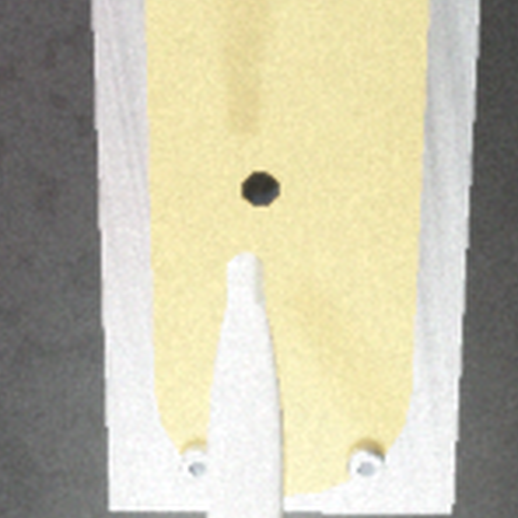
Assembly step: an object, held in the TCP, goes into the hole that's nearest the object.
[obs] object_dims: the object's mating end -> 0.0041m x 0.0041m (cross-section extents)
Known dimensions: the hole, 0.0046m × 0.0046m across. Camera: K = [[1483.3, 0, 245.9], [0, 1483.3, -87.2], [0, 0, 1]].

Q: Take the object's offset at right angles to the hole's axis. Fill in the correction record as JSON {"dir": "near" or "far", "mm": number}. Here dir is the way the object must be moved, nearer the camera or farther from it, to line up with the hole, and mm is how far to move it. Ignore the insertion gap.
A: {"dir": "near", "mm": 3.7}

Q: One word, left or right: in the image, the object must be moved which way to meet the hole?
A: right

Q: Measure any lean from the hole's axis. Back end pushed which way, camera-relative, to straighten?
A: Toward the camera.
